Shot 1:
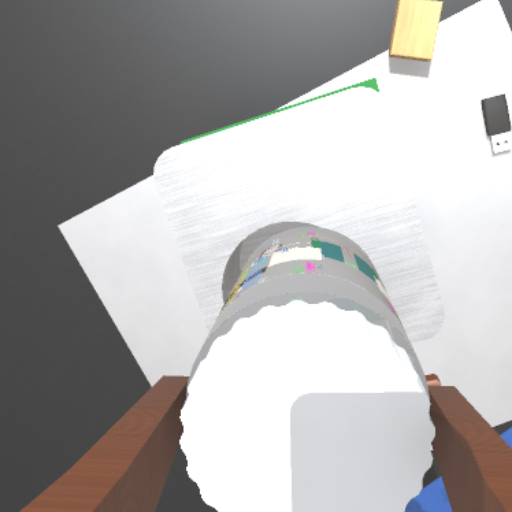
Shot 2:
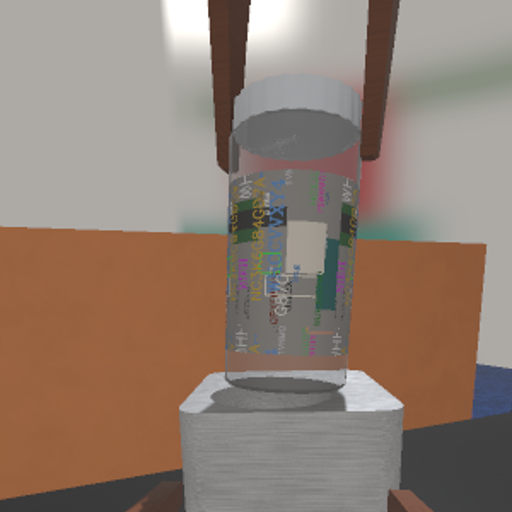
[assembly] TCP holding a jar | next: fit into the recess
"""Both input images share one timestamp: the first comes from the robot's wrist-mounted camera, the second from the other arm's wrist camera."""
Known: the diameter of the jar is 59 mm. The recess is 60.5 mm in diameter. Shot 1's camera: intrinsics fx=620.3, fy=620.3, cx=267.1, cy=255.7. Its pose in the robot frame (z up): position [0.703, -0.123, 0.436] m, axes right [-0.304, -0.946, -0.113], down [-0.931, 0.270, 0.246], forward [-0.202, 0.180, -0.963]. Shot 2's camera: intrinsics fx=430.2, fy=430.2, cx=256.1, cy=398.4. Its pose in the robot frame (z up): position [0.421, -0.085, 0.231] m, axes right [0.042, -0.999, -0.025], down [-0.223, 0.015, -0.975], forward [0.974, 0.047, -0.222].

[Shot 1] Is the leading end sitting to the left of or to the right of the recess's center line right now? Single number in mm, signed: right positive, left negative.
7.2

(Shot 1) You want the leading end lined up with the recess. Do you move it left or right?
Left

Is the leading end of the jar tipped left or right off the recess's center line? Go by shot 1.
Left

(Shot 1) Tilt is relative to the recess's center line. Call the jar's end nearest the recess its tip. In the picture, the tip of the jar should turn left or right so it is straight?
right

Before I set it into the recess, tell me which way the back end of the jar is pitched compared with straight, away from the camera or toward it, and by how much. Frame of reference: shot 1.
Toward the camera by 4°

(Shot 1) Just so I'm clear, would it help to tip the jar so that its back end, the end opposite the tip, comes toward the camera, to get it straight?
No

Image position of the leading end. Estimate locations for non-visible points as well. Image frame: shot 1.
[308, 296]

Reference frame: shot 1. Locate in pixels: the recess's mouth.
[292, 291]

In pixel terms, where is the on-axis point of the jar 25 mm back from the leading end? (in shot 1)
[308, 313]

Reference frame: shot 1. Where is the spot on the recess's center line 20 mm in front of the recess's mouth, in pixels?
[288, 306]

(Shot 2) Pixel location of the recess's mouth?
[270, 394]

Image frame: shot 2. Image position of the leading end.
[284, 384]

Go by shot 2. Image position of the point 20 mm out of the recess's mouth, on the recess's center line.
[269, 354]

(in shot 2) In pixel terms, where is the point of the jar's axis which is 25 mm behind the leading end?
[286, 333]

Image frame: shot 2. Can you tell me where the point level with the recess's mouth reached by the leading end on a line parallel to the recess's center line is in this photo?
[284, 394]

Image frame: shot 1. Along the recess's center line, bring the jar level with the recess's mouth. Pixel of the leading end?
[309, 292]

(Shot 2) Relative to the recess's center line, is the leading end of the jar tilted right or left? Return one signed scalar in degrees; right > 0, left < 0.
-3
